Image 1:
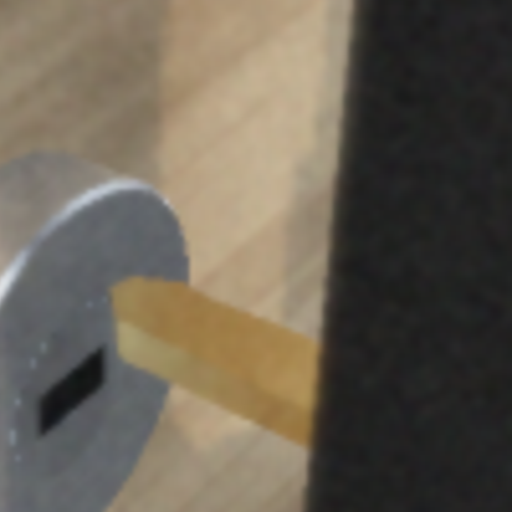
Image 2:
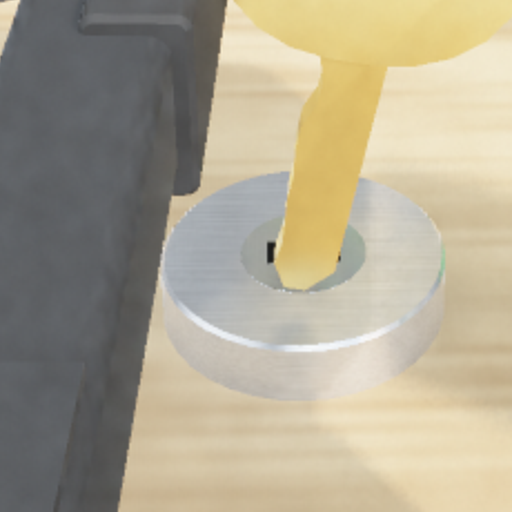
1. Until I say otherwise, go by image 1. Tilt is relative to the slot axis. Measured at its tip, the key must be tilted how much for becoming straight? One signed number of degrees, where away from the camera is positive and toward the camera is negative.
-13°
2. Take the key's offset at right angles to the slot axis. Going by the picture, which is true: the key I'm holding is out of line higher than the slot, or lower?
higher
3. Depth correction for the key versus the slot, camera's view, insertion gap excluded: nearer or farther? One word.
farther
